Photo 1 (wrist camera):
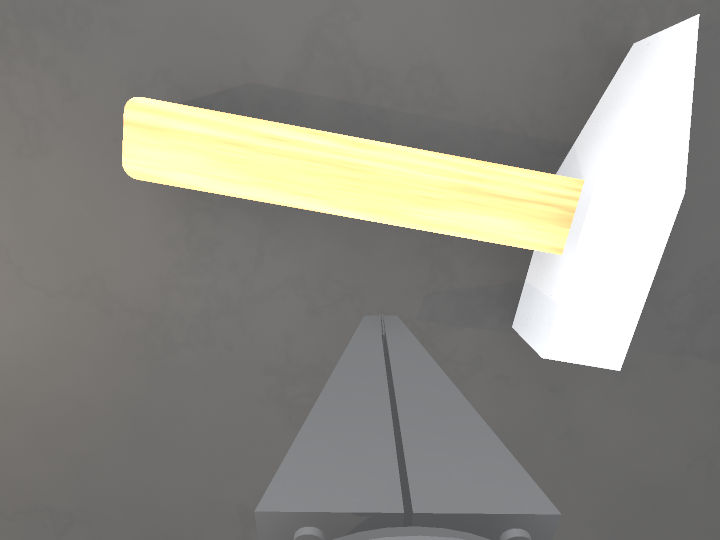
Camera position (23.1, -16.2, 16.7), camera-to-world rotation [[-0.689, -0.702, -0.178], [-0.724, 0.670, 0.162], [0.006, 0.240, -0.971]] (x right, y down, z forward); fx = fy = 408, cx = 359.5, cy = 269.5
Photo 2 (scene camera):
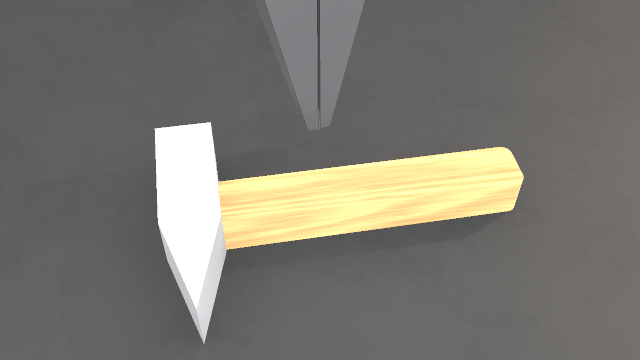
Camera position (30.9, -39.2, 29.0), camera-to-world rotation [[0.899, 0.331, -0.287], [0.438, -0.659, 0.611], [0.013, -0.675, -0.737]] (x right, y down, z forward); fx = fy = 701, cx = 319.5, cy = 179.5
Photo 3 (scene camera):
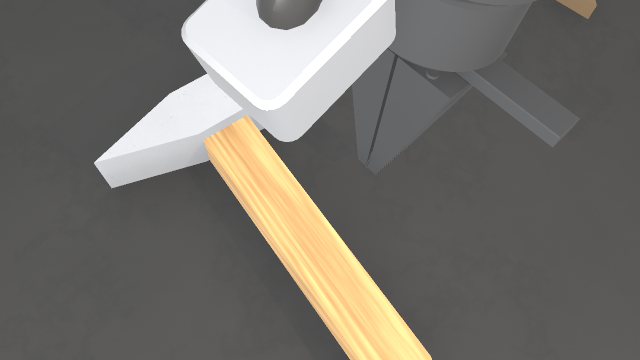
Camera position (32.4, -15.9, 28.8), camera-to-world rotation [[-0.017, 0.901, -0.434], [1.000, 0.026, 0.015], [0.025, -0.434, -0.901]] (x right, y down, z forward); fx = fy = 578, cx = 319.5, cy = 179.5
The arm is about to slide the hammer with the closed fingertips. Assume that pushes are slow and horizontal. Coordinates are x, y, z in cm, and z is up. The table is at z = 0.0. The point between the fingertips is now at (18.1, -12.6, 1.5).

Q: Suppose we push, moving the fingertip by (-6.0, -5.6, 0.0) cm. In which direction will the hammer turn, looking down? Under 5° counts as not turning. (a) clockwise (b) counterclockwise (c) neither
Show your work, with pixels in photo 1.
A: The push goes from (380, 326) to (585, 337).
In photo 1, it goes mostly right.
The center of mass is at (578, 229).
The push's line passes below the center of mass.
Pushing right, below the center of mass, turns it counterclockwise.
Answer: b

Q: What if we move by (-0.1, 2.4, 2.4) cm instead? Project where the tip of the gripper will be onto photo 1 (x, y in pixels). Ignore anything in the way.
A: (334, 398)

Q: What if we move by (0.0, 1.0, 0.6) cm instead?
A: (361, 348)

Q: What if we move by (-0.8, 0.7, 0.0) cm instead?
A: (380, 352)

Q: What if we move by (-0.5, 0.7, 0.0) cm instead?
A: (375, 345)
